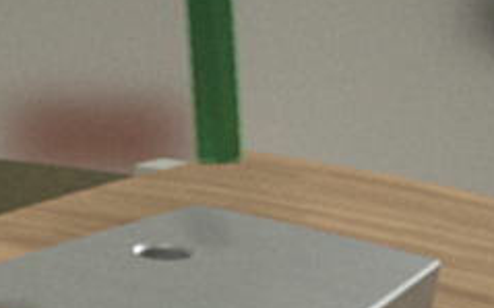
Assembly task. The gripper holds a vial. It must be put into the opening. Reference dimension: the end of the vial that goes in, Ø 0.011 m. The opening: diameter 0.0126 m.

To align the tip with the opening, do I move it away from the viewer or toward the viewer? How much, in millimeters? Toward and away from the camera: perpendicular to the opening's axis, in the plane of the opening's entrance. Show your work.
Tip at (219, 162), opening at (163, 251)
Gap along the axis ≈ 23.0 mm
Pushed straight in, it lands at (212, 261)
Its miss has a component of 6.4 px toward the viewer
Scale that way ≈ 1.19 px/mm
Offset = 6.4 / 1.19 = 5.4 mm
Answer: away, 5.4 mm

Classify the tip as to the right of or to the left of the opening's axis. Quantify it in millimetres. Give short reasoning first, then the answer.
Tip at (219, 162), opening at (163, 251)
Gap along the axis ≈ 23.0 mm
Pushed straight in, it lands at (212, 261)
Its miss has a component of 49.0 px to the right
Scale that way ≈ 4.33 px/mm
Offset = 49.0 / 4.33 = 11.3 mm
Answer: right, 11.3 mm

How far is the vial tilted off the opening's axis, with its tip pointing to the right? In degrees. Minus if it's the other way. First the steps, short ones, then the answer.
Tip at (219, 162)
30 mm back along its center line: (211, 27)
If it were straight, that would be at (227, 27)
The difference has a component of 16.4 px to the left
At about 4.72 px/mm, that's 16.4 / 4.72 = 3.5 mm
Its rear end leans asin(3.5 / 30) = 7° that way, so its tip points to the right
Answer: 7
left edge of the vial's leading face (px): (196, 163)
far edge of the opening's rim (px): (165, 244)
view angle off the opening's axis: 74 degrees
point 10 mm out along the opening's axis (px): (165, 210)
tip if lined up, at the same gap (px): (168, 155)
